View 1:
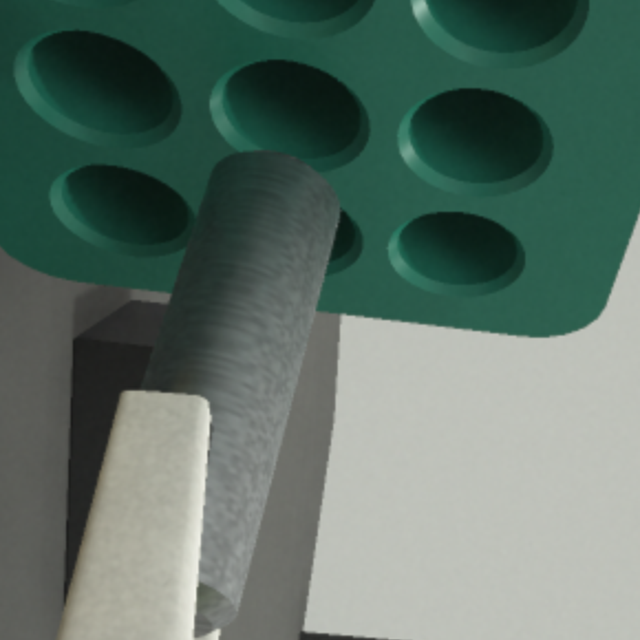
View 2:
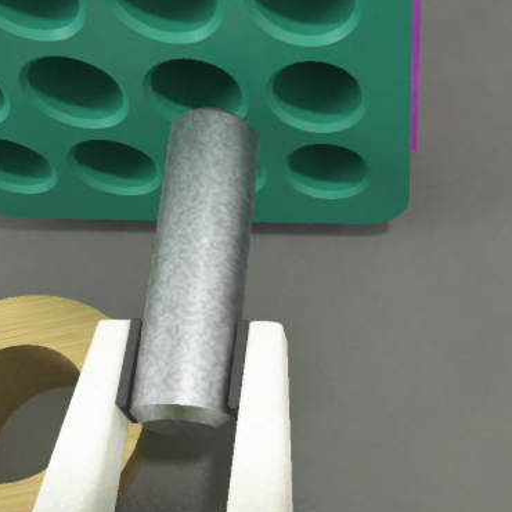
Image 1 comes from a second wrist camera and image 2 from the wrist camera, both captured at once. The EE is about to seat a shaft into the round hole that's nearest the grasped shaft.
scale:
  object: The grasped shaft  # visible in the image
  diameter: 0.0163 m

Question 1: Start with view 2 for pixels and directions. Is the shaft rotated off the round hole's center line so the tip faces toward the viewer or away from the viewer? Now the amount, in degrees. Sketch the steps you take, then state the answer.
If it were straight, the shaft would be seen about 52° from end-on
It's seen about 57° from end-on
Its tail end leans 57 - 52 = 5° away from the viewer, so its tip points toward the viewer
Final answer: 5° toward

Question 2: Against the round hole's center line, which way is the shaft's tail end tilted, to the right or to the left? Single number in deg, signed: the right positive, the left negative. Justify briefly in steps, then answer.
Tip at (217, 127)
50 mm back along its center line: (186, 382)
If it were straight, that would be at (181, 373)
The difference has a component of 6.2 px to the right
At about 6.32 px/mm, that's 6.2 / 6.32 = 1.0 mm
Its tail end leans asin(1.0 / 50) = 1° that way, so its tip points to the left
Final answer: 1
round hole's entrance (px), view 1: (290, 119)
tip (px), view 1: (278, 185)
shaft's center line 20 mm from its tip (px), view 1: (240, 315)
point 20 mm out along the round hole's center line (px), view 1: (268, 249)
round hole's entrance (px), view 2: (196, 96)
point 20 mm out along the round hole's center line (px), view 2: (182, 183)
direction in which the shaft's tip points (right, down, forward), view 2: [0.02, -0.94, 0.33]
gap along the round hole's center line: 6.7 mm
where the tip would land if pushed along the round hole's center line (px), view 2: (221, 99)
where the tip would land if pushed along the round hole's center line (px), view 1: (285, 144)

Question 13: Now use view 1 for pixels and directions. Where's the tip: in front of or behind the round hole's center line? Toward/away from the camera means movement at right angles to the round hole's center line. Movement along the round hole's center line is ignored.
behind

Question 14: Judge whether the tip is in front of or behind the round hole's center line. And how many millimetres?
4.6 mm behind
